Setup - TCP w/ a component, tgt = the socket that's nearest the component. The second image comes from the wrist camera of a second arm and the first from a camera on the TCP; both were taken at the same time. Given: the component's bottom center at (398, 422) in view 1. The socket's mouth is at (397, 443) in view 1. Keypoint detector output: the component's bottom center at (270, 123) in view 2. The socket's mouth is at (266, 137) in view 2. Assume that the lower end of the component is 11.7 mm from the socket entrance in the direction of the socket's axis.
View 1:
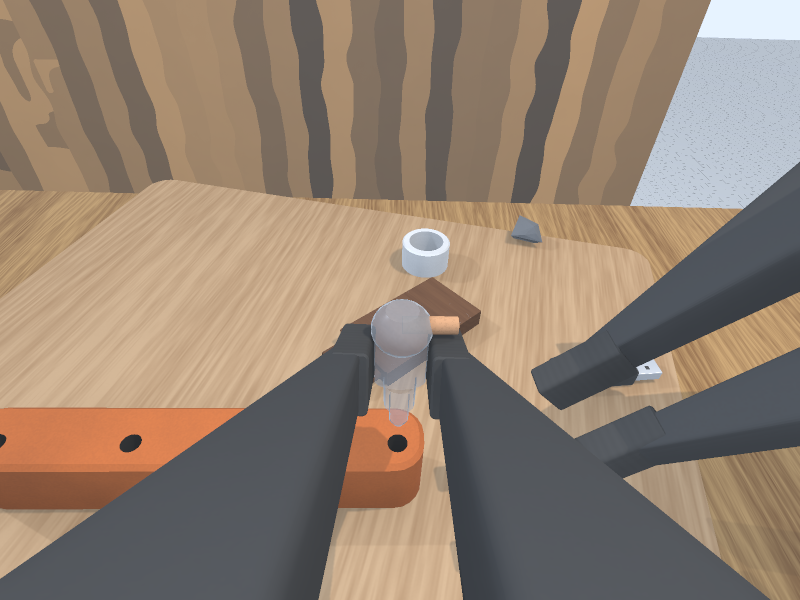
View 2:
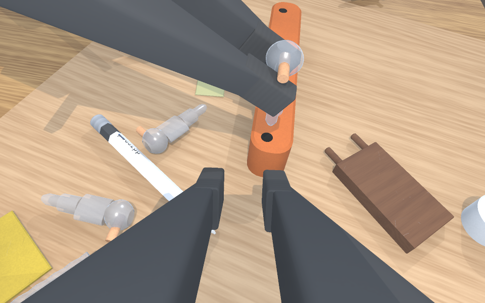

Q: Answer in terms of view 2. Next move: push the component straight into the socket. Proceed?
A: Yes. It's lined up and straight, so push it straight in.
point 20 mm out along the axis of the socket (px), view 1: (398, 407)
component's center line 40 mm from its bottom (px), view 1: (401, 334)
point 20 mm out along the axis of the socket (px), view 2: (272, 112)
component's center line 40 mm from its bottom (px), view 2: (283, 62)
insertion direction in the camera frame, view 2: [-0.07, 0.58, 0.81]
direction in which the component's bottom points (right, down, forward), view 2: [-0.07, 0.58, 0.81]
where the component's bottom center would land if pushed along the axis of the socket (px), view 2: (267, 137)
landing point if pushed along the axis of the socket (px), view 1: (397, 442)
